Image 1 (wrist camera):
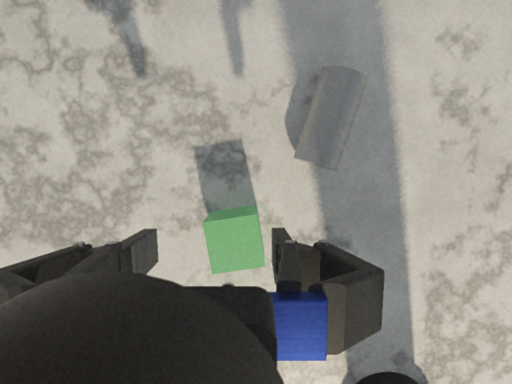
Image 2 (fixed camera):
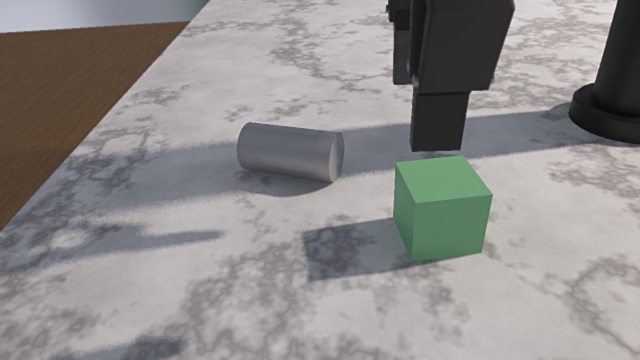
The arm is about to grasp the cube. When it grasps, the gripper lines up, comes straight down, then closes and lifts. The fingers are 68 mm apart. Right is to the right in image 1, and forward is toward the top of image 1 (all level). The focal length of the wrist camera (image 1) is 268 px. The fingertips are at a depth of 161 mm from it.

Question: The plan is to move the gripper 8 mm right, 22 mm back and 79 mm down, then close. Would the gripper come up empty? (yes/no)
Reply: no
